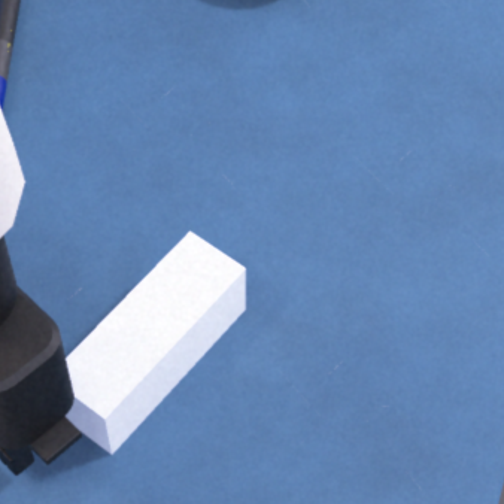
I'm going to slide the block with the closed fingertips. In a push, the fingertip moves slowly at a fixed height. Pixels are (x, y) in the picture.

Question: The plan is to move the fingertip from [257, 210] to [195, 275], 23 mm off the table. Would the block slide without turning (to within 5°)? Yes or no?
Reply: Yes
